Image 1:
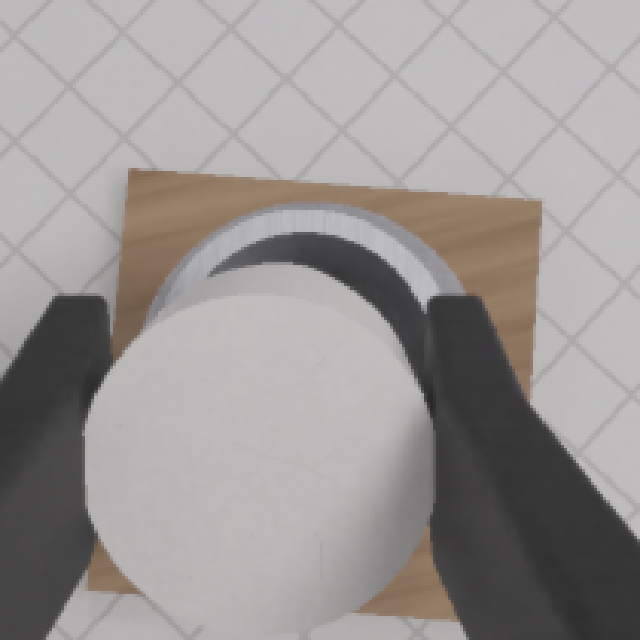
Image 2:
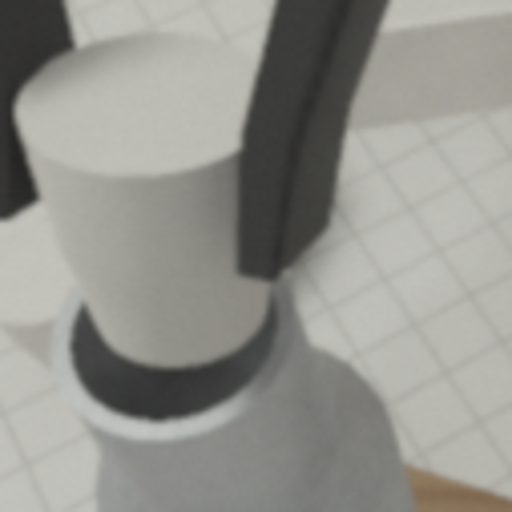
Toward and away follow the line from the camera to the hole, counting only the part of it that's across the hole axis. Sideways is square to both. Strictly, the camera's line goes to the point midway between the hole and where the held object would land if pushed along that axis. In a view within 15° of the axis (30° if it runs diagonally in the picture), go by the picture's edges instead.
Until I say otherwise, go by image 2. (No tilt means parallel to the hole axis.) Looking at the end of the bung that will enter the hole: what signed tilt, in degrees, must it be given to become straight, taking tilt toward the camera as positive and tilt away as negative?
-12°
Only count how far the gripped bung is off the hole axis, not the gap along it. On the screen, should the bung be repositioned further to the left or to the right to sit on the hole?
It should be repositioned further to the left.
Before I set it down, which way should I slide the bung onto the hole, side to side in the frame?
Left
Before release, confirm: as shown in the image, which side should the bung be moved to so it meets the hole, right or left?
Left
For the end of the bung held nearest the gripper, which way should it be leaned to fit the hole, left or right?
left
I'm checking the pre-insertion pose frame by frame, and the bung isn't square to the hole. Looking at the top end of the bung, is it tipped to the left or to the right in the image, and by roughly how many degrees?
To the right, about 12°
